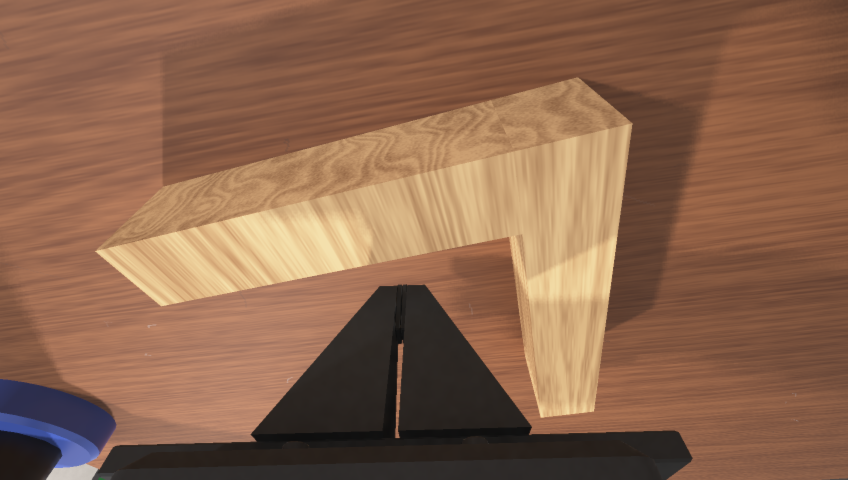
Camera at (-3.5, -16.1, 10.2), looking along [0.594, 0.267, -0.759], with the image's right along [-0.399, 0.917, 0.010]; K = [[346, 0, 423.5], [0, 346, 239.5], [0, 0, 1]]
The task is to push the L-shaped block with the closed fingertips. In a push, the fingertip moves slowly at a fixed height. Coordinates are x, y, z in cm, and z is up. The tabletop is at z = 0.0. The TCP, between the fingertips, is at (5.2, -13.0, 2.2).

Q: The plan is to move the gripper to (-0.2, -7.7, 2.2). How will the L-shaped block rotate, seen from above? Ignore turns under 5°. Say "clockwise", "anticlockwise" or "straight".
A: straight

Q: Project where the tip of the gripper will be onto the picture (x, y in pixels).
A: (639, 227)

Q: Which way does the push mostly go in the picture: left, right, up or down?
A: right

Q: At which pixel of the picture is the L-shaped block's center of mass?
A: (463, 259)

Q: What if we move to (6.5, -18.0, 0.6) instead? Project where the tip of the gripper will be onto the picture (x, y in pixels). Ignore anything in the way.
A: (266, 244)

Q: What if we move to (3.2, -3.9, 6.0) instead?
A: (706, 423)

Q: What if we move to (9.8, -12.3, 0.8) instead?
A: (384, 332)

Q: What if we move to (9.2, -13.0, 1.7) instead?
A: (369, 340)
